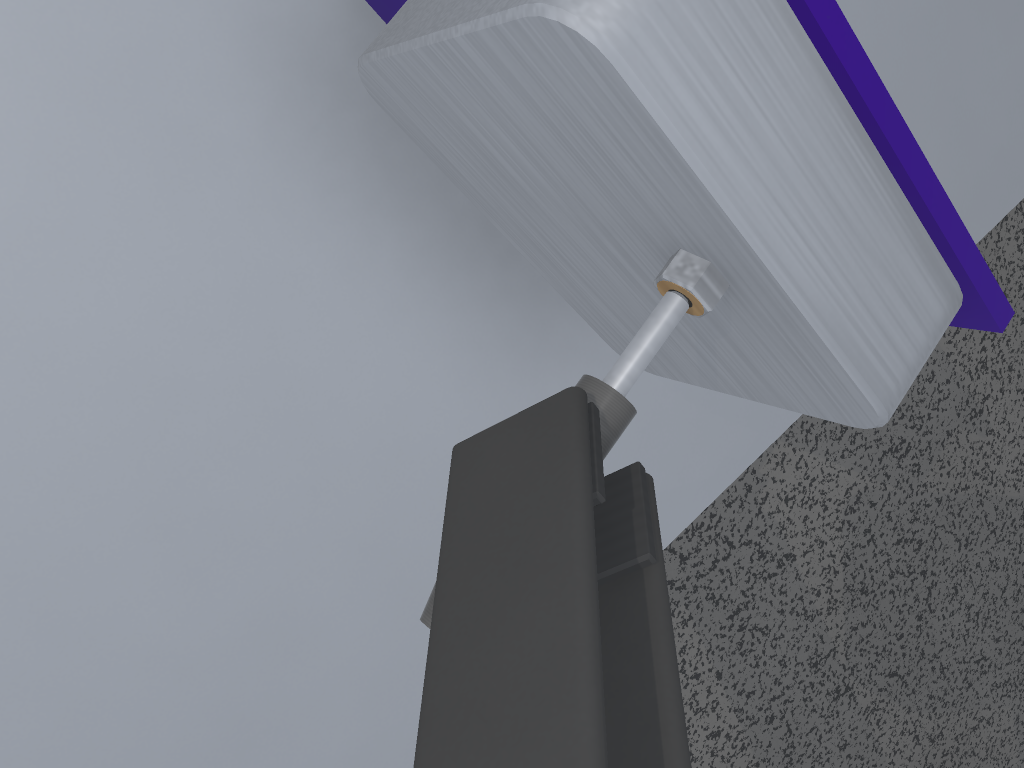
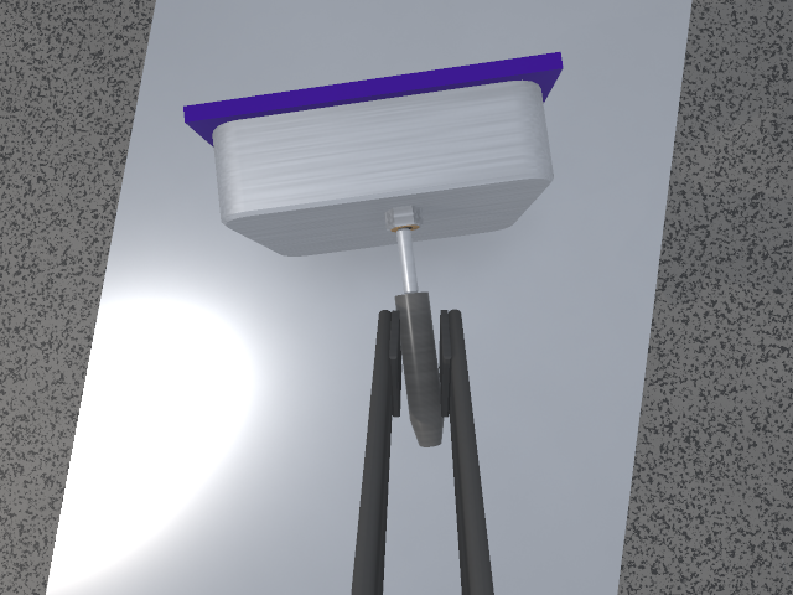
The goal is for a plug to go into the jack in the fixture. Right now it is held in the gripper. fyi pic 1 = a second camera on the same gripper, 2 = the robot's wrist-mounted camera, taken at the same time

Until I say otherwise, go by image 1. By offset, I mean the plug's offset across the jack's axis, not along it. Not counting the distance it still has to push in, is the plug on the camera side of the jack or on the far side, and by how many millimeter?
On the camera side, 1 mm.

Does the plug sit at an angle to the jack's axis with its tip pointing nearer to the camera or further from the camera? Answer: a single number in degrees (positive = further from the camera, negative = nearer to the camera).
-1
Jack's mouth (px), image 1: [680, 298]
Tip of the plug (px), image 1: [679, 297]
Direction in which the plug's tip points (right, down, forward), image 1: [0.59, -0.79, 0.17]
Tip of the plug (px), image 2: [403, 229]
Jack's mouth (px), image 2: [405, 228]
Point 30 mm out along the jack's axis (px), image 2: [418, 336]
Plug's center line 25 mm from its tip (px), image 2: [414, 319]
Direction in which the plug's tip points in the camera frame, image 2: [-0.12, -0.99, 0.04]
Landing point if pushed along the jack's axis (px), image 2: [403, 228]
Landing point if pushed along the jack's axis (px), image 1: [680, 296]
